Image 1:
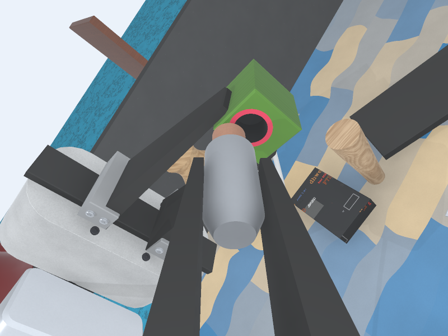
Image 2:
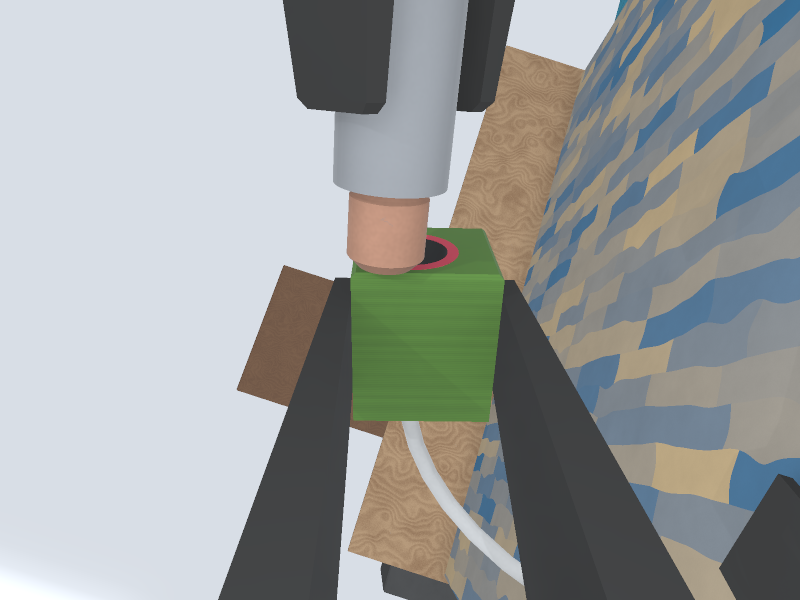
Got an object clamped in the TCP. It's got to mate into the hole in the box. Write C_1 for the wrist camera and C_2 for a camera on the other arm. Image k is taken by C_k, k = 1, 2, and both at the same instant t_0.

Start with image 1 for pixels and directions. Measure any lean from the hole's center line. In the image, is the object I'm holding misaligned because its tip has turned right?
No

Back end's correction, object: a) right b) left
b

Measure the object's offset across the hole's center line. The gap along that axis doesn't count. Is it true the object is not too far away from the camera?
No

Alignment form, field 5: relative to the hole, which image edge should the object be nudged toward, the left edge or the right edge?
Right edge

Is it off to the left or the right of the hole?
left
